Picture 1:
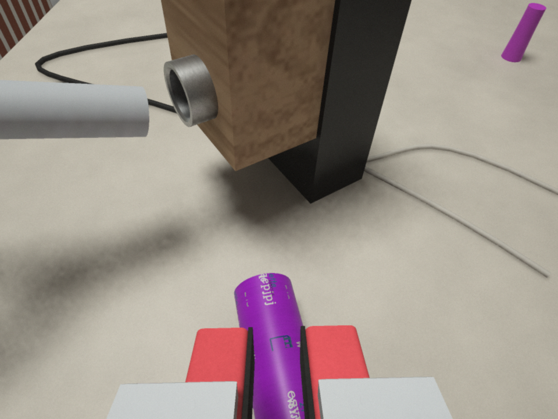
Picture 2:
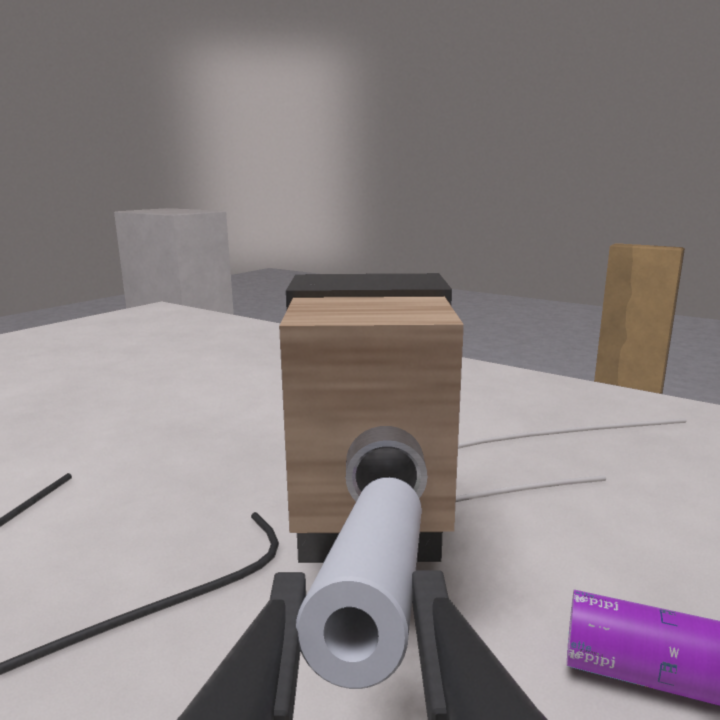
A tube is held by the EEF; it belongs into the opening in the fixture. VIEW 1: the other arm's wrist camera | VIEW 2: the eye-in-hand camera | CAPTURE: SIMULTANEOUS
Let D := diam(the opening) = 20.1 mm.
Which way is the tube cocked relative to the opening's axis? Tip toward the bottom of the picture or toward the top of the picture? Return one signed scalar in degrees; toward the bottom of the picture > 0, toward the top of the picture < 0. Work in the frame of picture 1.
18
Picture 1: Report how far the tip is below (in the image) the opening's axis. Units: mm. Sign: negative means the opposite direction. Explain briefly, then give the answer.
Tip at (143, 112), opening at (177, 95)
Gap along the axis ≈ 15.2 mm
Pushed straight in, it lands at (178, 100)
Its miss has a component of 5.4 px toward the bottom of the picture
Scale that way ≈ 2.6 px/mm
Offset = 5.4 / 2.6 = 2.1 mm
Answer: 2.1
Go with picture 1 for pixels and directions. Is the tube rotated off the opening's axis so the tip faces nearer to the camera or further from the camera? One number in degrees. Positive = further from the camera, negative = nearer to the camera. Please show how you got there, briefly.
If it were straight, the tube would be seen about 80° from end-on
It's seen about 77° from end-on
Its tail end leans 80 - 77 = 3° nearer to the camera, so its tip points further from the camera
Answer: 3
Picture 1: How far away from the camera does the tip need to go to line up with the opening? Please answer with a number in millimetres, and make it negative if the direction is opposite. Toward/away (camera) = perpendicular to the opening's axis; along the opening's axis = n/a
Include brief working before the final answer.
Picture 1: tip at (143, 112), opening at (177, 95)
Picture 2: tip at (389, 509), opening at (386, 477)
Let g be the gap along the axis, d the offset away from picture 1's camera, and s the offset downward in picture 1
s ≈ 2.1 mm
In picture 1 it looks 15.1 mm out along the axis: 0.96 g + 0.26 d = 15.1
In picture 2 it looks -0.2 mm across the axis (right is positive): -0.87 d + 0.49 s = -0.2
Solving: g = 15.3 mm, d = 1.4 mm
Answer: -1.4
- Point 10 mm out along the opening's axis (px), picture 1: (154, 102)
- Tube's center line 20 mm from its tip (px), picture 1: (87, 111)
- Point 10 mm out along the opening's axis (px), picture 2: (388, 493)
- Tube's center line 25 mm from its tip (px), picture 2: (381, 535)
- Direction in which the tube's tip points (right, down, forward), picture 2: [0.13, -0.02, 0.99]
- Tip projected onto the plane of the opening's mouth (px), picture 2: (386, 484)
